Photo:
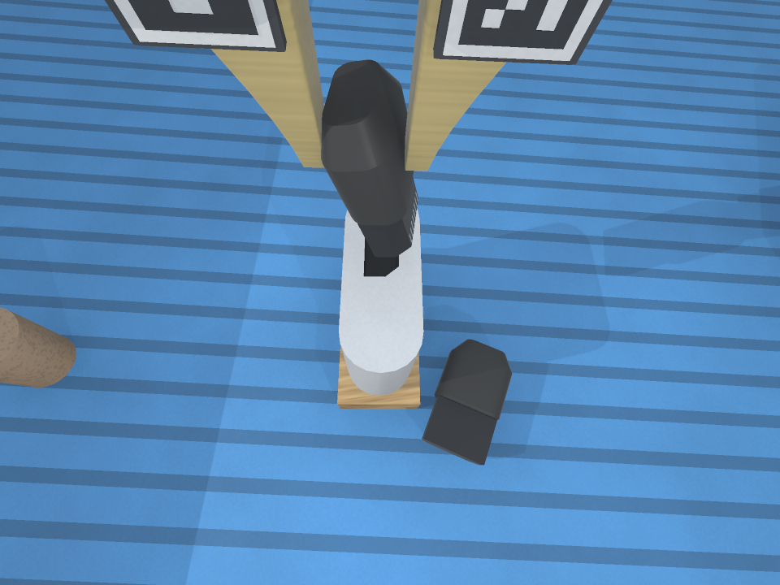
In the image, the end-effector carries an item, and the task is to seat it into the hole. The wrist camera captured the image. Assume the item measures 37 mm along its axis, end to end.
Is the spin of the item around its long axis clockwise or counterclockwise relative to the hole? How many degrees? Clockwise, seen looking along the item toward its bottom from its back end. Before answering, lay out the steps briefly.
Across its bottom, its midline runs from (381, 222) to (415, 222)
Matched to the hole, that would run from (381, 224) to (415, 220)
So it's rolled about 8° clockwise
So: 8° clockwise
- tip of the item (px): (398, 222)
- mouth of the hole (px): (381, 242)
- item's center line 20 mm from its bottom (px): (378, 166)
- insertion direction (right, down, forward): [-0.05, 0.40, 0.92]
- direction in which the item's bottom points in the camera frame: [0.21, 0.40, 0.89]
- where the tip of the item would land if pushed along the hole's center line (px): (396, 243)
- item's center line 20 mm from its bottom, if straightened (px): (404, 165)
